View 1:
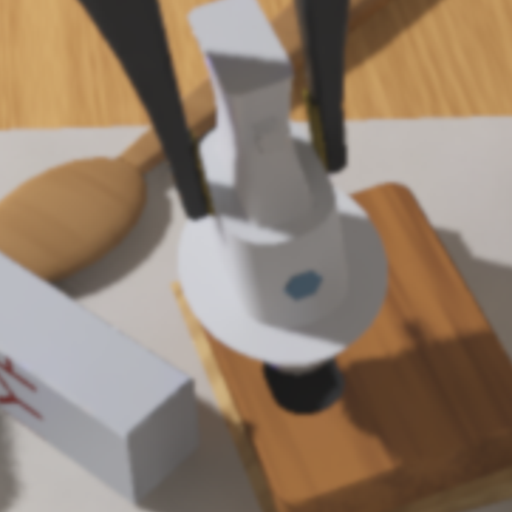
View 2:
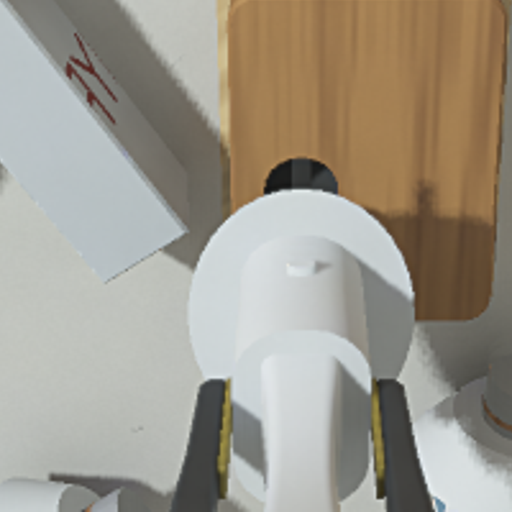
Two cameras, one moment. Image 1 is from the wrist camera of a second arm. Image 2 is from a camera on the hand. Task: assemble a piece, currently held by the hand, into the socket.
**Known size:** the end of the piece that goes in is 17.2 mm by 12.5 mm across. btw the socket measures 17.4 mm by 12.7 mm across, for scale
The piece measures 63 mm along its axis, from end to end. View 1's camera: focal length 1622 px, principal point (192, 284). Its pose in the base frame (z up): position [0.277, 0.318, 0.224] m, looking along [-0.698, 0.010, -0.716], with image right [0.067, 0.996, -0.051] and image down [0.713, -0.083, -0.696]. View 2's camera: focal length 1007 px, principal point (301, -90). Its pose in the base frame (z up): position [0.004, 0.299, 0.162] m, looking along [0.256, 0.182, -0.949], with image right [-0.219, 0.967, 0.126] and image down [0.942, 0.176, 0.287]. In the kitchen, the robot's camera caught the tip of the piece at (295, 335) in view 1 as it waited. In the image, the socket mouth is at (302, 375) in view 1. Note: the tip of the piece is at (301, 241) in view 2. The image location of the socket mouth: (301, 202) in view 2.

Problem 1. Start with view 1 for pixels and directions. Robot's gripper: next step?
It's lined up and straight, so push it straight in.

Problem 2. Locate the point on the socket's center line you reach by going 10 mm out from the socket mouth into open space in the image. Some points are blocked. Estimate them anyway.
(295, 338)

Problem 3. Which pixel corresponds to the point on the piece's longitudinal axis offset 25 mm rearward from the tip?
(275, 233)

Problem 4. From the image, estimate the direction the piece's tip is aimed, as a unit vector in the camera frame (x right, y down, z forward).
[0.17, 0.66, 0.73]

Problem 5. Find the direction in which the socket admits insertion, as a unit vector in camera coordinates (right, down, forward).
[0.17, 0.66, 0.73]

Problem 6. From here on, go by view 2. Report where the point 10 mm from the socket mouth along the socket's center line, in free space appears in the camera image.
(301, 237)

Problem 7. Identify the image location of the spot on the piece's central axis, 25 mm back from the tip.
(301, 351)

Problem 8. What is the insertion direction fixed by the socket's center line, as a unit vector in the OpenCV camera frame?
[0.00, -0.29, 0.96]

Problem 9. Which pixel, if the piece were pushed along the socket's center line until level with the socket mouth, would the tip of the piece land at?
(301, 203)

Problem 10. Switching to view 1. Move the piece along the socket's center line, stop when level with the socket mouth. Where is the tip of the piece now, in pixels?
(302, 376)
